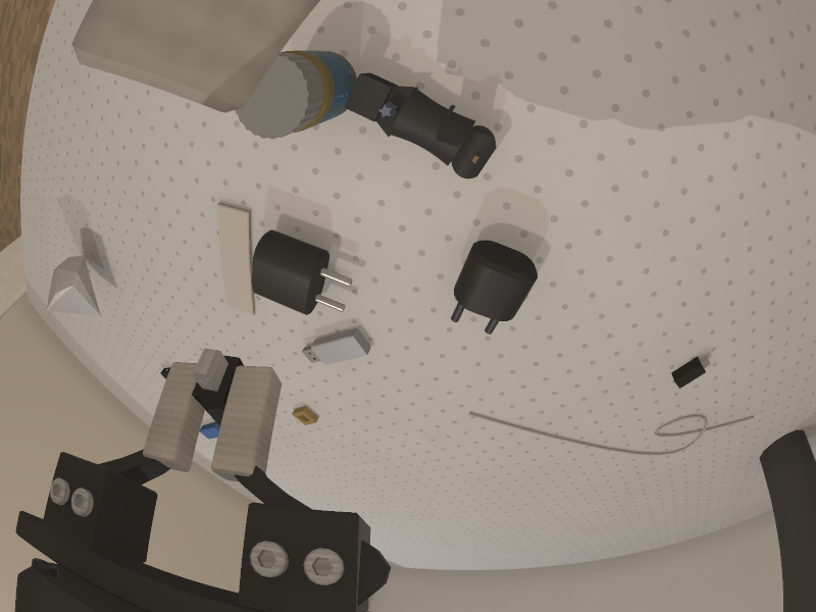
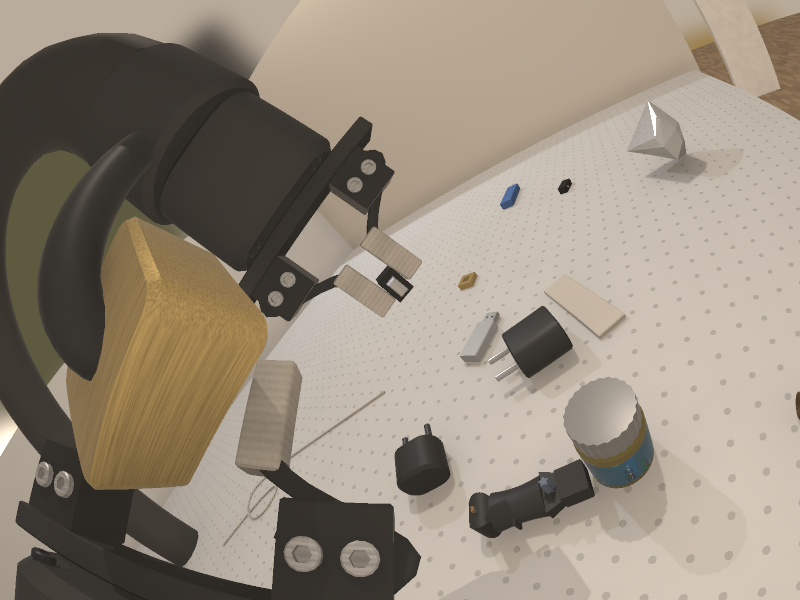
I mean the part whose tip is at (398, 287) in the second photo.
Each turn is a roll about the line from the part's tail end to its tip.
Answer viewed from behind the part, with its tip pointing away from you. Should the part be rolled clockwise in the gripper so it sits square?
yes
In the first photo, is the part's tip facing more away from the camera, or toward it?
toward
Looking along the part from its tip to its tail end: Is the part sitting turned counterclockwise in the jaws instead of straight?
no
